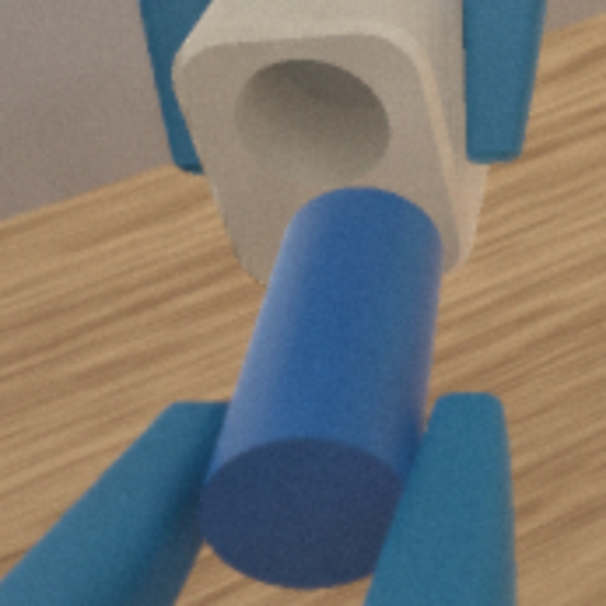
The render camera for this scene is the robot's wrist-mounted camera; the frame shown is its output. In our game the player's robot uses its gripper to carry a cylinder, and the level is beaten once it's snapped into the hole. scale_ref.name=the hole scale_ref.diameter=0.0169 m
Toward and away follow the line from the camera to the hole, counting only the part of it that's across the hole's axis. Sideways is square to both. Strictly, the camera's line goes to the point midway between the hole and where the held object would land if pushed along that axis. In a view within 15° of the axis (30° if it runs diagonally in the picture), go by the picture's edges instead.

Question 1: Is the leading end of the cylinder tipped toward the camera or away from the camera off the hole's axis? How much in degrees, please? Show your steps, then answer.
Leading end at (364, 253)
30 mm back along its center line: (323, 447)
If it were straight, that would be at (295, 466)
The difference has a component of 24.6 px toward the camera
At about 8.48 px/mm, that's 24.6 / 8.48 = 2.9 mm
Its rear end leans asin(2.9 / 30) = 6° that way, so its leading end points away from the camera
Final answer: 6° away
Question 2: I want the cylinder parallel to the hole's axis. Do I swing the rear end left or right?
left
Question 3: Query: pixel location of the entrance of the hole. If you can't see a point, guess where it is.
(313, 124)
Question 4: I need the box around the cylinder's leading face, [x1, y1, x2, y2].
[282, 186, 443, 316]
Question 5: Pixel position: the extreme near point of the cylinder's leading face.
(388, 191)
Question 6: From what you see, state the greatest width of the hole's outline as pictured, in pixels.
158
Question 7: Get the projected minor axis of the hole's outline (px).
123
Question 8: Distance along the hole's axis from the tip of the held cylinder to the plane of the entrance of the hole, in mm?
18.3 mm
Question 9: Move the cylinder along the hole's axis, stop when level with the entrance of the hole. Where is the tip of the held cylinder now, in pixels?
(394, 158)
